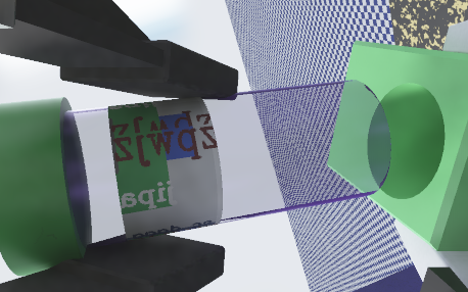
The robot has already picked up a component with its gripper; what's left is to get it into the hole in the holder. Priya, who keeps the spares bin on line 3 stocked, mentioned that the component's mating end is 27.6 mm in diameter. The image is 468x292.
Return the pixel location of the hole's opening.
x=400, y=141
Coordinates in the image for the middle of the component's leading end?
x=358, y=137
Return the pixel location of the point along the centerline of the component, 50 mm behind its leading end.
x=145, y=169
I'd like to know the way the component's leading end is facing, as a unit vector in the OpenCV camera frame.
[0.96, -0.14, 0.24]
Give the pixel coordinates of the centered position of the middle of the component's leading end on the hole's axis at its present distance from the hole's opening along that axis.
x=359, y=137
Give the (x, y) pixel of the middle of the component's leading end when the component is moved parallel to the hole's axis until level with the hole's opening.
x=399, y=141
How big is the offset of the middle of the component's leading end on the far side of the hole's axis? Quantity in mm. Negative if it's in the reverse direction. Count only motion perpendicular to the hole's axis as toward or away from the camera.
0
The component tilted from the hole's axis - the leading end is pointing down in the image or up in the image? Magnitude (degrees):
up, 11.7 degrees
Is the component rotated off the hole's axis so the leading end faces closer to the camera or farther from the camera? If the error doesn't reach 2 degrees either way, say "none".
none
